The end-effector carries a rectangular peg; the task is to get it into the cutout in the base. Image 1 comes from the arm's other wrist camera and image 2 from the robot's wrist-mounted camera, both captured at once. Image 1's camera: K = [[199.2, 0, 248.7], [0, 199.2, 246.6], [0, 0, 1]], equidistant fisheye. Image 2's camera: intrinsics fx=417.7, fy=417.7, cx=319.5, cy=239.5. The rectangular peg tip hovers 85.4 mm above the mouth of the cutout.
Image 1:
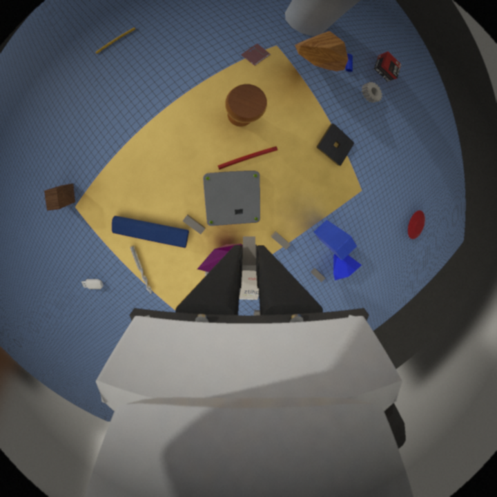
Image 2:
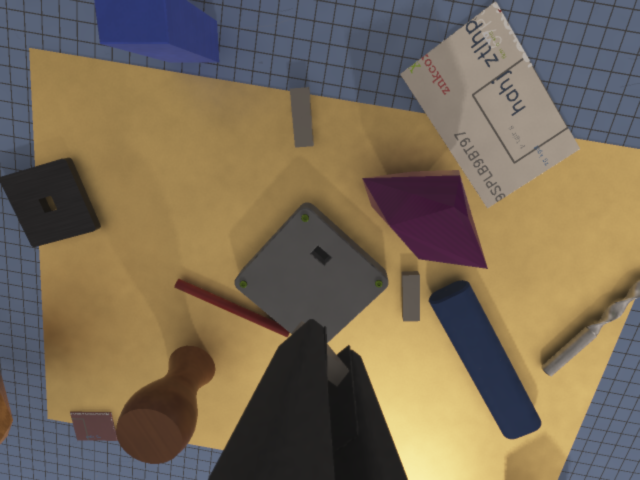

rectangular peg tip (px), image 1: (249, 239)
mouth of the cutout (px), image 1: (239, 211)
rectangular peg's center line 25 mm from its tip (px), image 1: (249, 263)
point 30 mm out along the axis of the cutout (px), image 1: (241, 219)
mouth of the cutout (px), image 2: (321, 255)
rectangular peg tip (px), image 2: (306, 334)
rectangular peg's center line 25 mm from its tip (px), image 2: (327, 363)
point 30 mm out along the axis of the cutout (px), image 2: (317, 276)
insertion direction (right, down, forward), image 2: [0.06, -0.30, 0.95]
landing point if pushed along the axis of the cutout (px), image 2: (321, 255)
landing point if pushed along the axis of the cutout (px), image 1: (239, 211)
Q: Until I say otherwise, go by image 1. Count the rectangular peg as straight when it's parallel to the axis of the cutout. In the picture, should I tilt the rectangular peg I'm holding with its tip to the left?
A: Yes
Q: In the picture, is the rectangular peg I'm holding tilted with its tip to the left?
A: No
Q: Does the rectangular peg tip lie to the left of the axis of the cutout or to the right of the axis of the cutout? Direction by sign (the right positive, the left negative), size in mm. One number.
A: 0
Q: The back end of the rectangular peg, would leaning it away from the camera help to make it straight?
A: No
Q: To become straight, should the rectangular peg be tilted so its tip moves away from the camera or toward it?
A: It should be tilted so its tip moves away from the camera.
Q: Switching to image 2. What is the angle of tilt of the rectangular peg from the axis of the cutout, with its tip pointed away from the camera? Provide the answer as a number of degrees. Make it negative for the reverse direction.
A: 13
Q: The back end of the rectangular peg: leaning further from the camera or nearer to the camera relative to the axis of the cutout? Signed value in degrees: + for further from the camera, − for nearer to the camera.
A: -13
